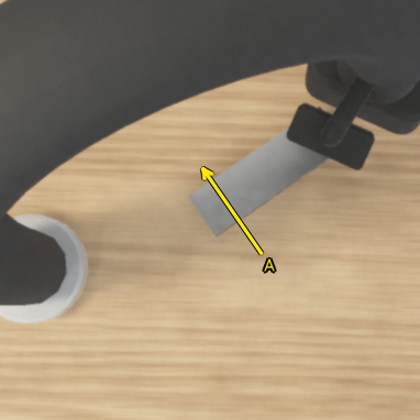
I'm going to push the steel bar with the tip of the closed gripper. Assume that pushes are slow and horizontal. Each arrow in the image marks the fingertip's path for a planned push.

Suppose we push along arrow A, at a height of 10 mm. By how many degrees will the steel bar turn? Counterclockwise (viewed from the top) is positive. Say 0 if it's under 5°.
-41
